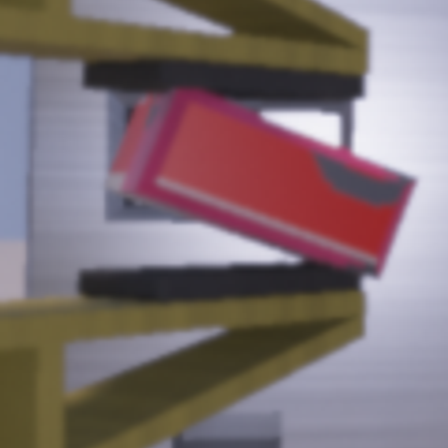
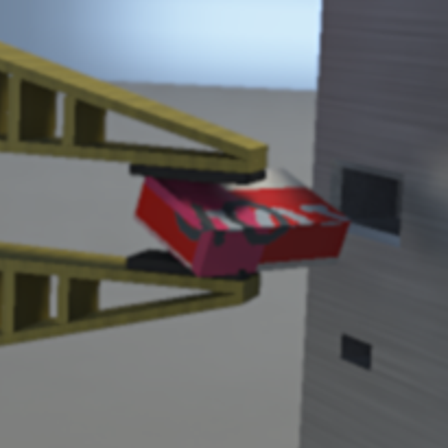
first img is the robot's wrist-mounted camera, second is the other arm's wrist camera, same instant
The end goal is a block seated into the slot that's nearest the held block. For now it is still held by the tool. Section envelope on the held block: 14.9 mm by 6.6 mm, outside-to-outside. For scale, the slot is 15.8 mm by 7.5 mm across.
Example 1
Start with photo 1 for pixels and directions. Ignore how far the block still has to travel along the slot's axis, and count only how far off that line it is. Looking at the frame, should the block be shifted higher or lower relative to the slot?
Higher
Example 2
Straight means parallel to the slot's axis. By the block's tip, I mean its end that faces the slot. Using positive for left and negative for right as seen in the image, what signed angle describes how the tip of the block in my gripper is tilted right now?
11°
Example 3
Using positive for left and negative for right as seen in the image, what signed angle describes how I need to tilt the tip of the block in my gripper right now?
-11°
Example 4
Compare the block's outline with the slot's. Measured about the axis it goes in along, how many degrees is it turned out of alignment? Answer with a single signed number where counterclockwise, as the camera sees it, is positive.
-20 degrees
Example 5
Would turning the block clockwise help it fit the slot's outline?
No.
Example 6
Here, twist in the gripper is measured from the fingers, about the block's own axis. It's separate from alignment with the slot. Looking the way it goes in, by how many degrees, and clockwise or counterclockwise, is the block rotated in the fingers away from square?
It's rotated 20° clockwise away from square.
